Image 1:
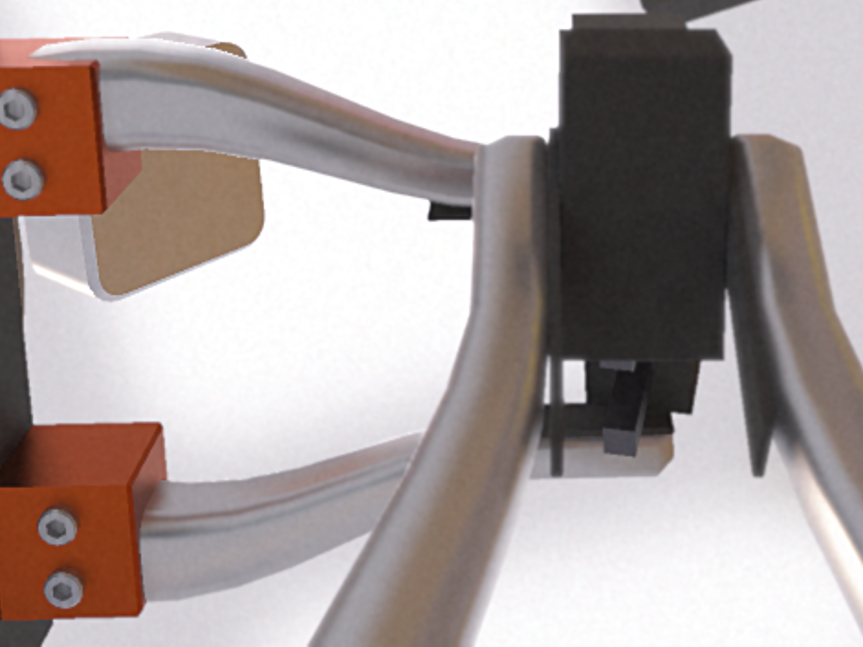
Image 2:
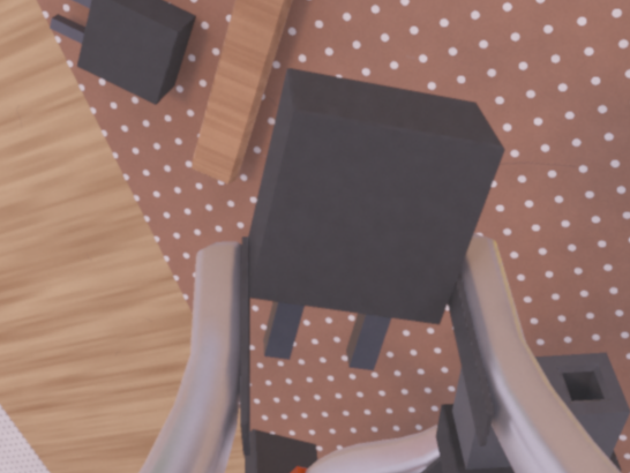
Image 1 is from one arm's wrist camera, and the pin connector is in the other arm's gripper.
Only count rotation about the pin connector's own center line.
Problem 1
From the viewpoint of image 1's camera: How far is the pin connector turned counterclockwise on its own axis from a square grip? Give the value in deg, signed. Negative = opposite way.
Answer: -2
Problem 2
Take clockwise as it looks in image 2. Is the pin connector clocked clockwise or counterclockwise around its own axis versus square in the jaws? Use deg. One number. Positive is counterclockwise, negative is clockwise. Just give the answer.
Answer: 2
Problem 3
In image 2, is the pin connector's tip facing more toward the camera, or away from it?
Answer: away
